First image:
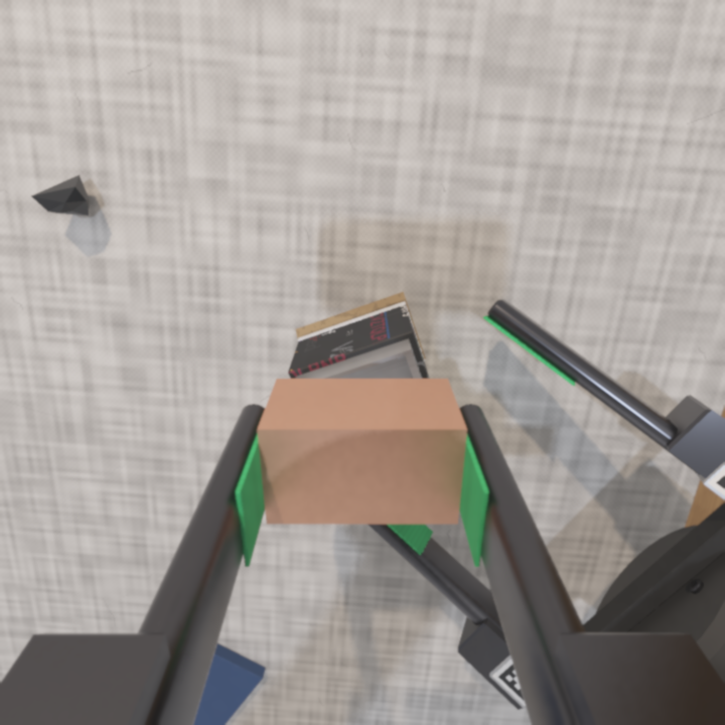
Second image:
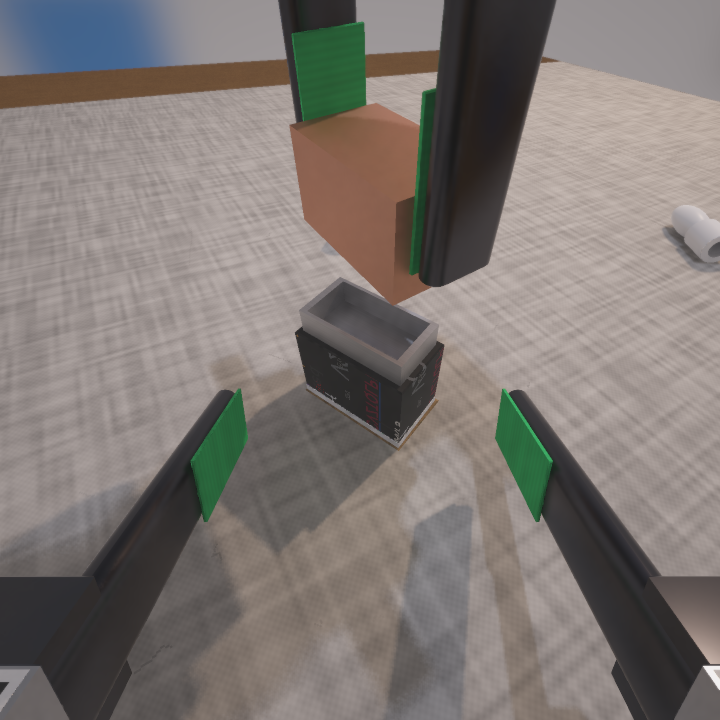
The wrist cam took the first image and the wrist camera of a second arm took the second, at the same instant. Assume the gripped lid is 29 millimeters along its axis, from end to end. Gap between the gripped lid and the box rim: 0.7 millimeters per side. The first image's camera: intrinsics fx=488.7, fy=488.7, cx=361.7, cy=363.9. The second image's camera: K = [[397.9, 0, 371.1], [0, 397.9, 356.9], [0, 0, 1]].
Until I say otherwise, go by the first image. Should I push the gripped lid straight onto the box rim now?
Not yet. Twist the gripped lid 20 deg anticlockwise, as seen from its rear end. Move the gripped lid 6.5 mm further from the camera. Then guide it straight on.
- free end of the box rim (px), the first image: (361, 397)
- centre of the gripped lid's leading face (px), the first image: (362, 420)
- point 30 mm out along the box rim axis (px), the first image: (361, 442)
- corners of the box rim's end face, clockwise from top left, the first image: (292, 388), (411, 349), (430, 405), (316, 441)
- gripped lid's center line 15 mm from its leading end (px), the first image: (362, 448)
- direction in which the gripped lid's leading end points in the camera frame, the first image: [0.00, -0.40, 0.92]
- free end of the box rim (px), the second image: (367, 317)
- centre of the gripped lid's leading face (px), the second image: (383, 242)
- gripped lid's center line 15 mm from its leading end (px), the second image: (383, 195)
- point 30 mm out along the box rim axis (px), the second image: (365, 244)
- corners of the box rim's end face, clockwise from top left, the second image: (299, 310), (340, 276), (439, 324), (401, 367)
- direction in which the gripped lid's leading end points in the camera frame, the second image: [0.01, 0.64, 0.77]
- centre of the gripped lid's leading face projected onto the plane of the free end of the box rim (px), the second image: (382, 310)
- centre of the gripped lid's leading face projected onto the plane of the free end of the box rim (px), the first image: (362, 381)
